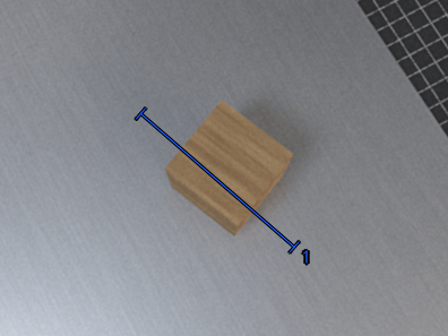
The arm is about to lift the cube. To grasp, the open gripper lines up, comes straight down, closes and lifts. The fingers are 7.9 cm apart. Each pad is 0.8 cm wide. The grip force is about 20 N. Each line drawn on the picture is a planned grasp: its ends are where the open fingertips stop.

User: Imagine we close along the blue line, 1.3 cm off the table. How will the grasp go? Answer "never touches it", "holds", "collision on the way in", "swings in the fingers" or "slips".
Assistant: holds
